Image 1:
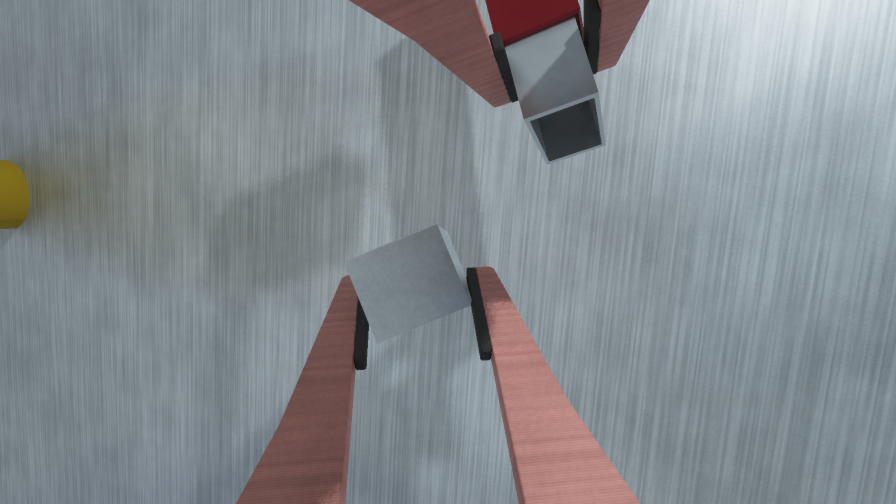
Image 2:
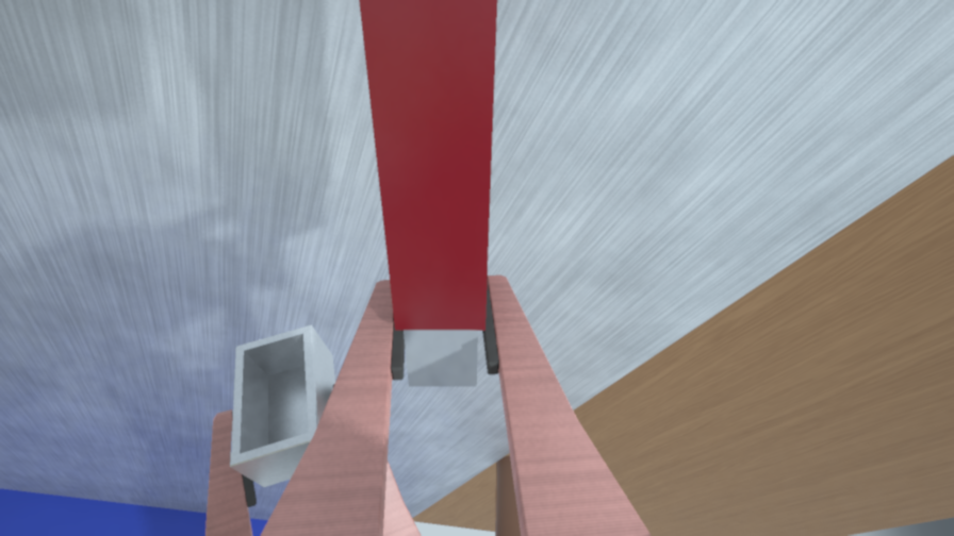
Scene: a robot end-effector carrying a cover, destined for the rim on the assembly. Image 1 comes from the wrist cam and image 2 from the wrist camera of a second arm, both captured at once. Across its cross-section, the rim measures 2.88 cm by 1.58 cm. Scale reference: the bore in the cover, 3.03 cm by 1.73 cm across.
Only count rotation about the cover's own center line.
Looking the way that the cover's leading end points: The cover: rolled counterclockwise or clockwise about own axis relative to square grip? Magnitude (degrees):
8° counterclockwise
